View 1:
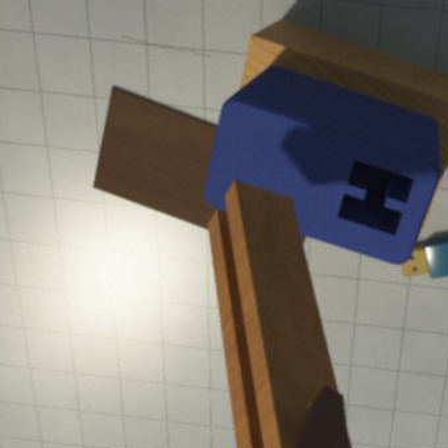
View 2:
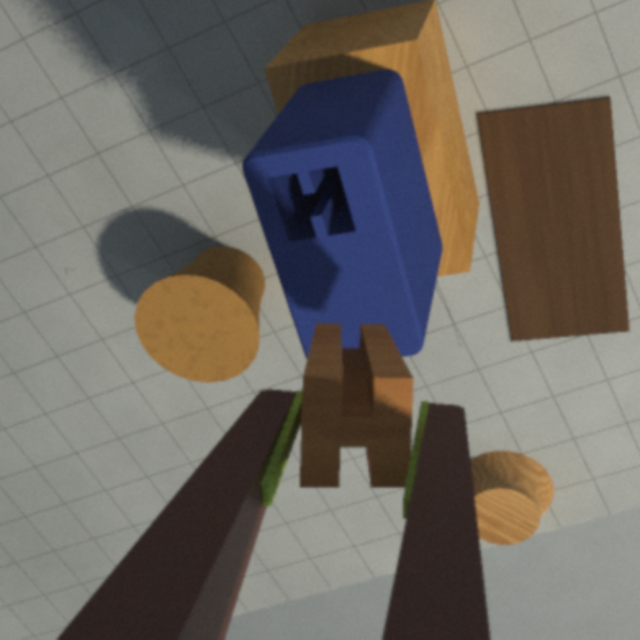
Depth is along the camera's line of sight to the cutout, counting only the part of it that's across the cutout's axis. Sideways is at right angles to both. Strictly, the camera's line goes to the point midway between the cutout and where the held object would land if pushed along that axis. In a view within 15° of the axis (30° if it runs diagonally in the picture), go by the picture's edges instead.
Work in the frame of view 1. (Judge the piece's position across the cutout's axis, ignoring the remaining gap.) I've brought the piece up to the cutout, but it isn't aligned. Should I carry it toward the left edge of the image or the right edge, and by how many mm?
The right edge, 29.3 mm

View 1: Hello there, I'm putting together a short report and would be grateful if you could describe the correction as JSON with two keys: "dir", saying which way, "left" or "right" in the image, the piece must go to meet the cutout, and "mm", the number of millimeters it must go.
{"dir": "right", "mm": 29.3}

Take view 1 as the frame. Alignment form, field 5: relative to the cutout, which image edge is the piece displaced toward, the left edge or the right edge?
Left edge

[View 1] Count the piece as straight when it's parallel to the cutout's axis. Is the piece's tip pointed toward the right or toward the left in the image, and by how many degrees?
Toward the left, 25.4°

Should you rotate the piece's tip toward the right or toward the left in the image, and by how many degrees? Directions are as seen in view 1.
Toward the right, 25.4°

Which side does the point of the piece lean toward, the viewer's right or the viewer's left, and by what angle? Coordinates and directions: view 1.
The viewer's left, 25.4°

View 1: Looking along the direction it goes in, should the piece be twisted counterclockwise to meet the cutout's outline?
Yes.

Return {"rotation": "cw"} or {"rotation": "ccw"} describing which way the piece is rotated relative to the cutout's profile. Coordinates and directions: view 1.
{"rotation": "cw"}

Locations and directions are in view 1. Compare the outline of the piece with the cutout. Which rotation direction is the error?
Clockwise

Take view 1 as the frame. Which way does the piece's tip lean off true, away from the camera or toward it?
Toward

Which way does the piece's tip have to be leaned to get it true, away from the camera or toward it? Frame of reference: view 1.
Away

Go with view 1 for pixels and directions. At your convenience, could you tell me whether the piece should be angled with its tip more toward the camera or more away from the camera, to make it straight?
Away
